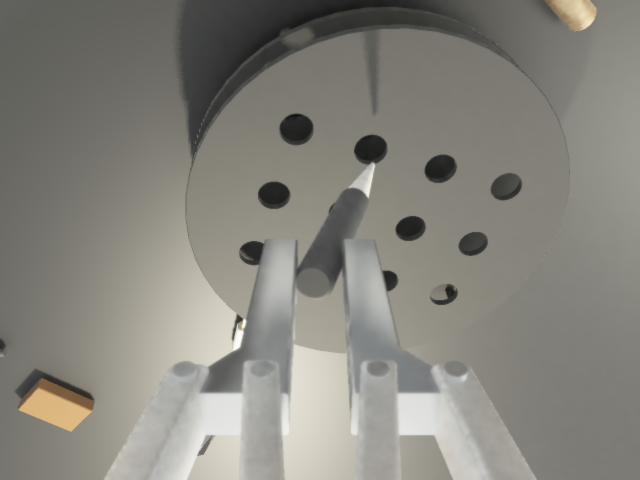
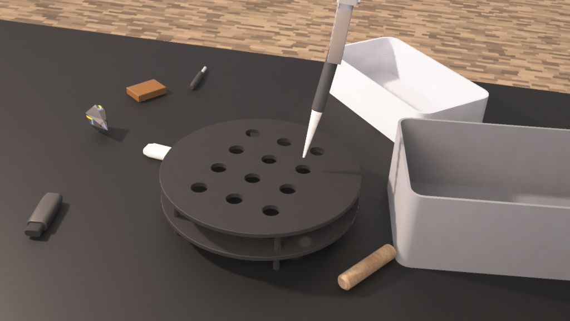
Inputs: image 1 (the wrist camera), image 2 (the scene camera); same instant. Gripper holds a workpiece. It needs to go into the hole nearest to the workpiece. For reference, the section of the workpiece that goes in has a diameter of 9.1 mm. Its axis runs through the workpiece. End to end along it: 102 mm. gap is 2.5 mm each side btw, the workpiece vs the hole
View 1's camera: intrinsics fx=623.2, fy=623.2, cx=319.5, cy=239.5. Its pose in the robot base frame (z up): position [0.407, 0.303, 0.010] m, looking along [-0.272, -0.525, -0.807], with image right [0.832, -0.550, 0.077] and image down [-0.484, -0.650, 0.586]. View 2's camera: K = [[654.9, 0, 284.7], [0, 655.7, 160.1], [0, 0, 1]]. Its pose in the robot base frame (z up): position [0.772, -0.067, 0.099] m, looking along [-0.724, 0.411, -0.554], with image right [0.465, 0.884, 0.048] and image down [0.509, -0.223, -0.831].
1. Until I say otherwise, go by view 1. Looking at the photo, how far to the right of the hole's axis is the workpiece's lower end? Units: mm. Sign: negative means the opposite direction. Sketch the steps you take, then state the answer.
Tip at (372, 164), hole at (370, 149)
Gap along the axis ≈ 11.6 mm
Pushed straight in, it lands at (368, 151)
Its miss has a component of 2.6 px to the left
Scale that way ≈ 2.4 px/mm
Offset = 2.6 / 2.4 = 1.1 mm
So: -1.1
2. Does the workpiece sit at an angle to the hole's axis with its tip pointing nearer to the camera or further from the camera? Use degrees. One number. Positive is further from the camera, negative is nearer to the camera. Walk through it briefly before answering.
Tip at (372, 164)
50 mm back along its center line: (349, 209)
If it were straight, that would be at (393, 236)
The difference has a component of 32.8 px nearer to the camera
At about 2.42 px/mm, that's 32.8 / 2.42 = 13.6 mm
Its tail end leans asin(13.6 / 50) = 16° that way, so its tip points further from the camera
So: +16
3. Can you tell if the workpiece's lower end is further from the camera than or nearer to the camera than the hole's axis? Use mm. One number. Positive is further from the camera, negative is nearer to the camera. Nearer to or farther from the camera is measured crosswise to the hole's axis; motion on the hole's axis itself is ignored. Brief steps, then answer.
View 1: tip at (372, 164), hole at (370, 149)
View 2: tip at (303, 157), hole at (303, 169)
Let g be the gap along the axis, d the offset away from view 1's camera, and s the offset to the right in view 1
s ≈ -1.1 mm
In view 1 it looks 5.8 mm out along the axis: 0.49 g + 0.87 d = 5.8
In view 2 it looks 10.2 mm out along the axis: 0.83 g - 0.15 d - 0.54 s = 10.2
Solving: g = 11.6 mm, d = 0.1 mm
So: +0.1
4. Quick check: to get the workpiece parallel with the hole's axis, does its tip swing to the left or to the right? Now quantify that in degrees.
13° left
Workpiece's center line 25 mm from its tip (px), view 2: (311, 130)
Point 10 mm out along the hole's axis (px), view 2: (304, 159)
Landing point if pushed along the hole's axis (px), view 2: (302, 168)
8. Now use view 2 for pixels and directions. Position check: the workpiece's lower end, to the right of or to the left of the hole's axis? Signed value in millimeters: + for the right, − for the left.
-0.5
